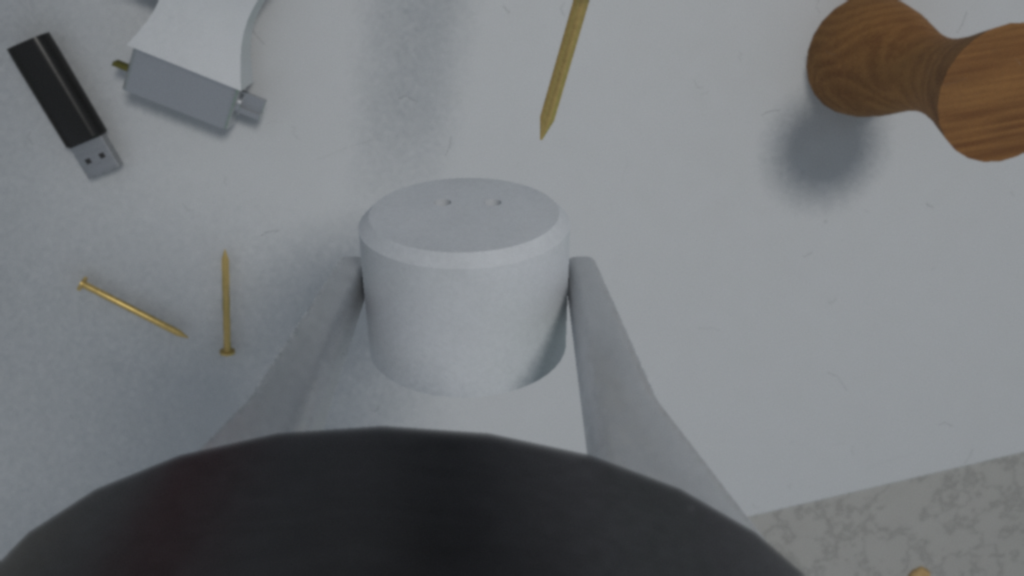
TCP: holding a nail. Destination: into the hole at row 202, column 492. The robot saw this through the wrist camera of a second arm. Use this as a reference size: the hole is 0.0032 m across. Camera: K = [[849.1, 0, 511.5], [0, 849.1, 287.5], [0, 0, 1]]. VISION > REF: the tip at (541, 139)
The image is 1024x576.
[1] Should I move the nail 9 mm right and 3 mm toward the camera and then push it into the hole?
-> Not yet. That move goes the wrong way. Swing the nail's tail end 15.1 degrees left and 4.0 degrees toward the camera, pivoting on its tip. Shift the nail 9 mm left and 3 mm toward the camera. Then push it straight in.
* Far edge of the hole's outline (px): (492, 199)
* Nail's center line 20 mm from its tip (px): (573, 26)
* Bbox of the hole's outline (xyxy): [483, 199, 501, 205]
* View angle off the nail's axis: 76.9 degrees
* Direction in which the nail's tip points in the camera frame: [-0.26, 0.88, 0.39]
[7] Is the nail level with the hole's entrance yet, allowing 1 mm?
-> No
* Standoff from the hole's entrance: 11 mm
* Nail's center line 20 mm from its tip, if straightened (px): (542, 23)
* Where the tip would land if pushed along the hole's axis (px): (540, 196)
